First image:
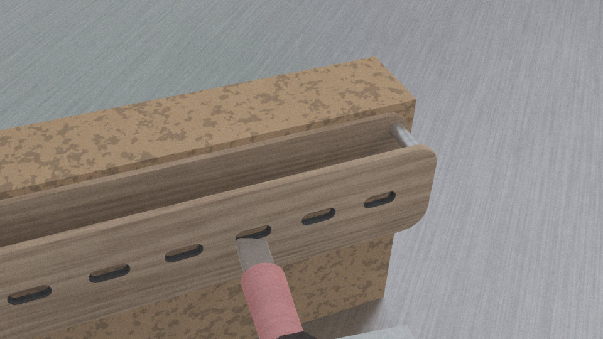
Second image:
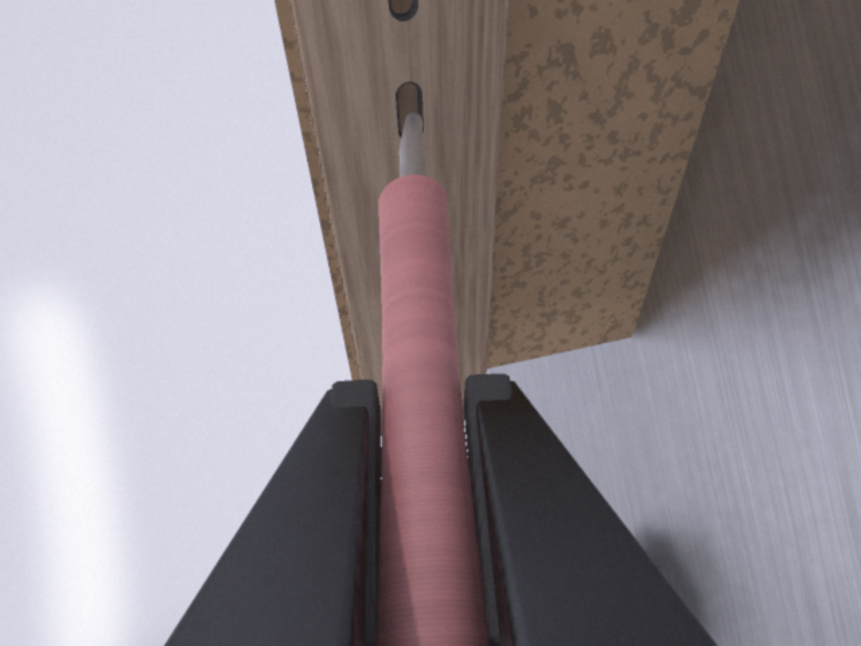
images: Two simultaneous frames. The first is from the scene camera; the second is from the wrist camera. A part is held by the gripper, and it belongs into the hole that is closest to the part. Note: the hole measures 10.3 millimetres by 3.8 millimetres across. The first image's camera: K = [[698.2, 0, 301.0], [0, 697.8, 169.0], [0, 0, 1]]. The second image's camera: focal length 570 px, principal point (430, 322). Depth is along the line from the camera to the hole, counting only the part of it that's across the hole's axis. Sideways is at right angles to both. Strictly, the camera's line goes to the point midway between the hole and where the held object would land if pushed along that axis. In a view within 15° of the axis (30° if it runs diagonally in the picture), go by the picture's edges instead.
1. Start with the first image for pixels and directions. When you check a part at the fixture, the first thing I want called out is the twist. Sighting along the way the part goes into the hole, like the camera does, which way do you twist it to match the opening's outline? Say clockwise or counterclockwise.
counterclockwise
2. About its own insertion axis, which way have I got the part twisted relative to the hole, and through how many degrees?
Clockwise, through 12 degrees.
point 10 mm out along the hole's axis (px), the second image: (423, 138)
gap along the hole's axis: 3.7 mm
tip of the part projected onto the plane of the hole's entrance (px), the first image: (246, 233)
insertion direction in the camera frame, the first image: [-0.39, -0.60, 0.70]
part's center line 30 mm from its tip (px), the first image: (272, 307)
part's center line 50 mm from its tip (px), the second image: (420, 374)
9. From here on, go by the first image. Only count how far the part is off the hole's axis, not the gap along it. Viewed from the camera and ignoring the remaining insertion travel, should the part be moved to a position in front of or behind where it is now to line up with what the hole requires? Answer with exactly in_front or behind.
behind
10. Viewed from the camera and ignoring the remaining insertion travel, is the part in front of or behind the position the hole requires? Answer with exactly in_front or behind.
in_front
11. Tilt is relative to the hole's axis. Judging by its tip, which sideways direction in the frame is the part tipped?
Right
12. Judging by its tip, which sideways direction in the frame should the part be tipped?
Left
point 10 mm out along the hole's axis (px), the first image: (265, 257)
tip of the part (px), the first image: (250, 242)
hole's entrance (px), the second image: (410, 113)
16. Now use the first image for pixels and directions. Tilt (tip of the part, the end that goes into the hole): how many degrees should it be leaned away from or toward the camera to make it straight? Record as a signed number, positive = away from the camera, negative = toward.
-14°
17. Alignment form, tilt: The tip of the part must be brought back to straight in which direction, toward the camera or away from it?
The tip must be brought back 14° toward the camera.
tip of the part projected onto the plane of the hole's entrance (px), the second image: (405, 125)
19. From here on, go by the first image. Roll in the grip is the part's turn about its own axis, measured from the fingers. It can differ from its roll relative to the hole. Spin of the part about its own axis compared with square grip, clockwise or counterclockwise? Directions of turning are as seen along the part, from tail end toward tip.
clockwise
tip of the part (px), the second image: (410, 134)
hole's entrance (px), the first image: (253, 234)
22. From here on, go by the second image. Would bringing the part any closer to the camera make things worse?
No
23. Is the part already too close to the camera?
No
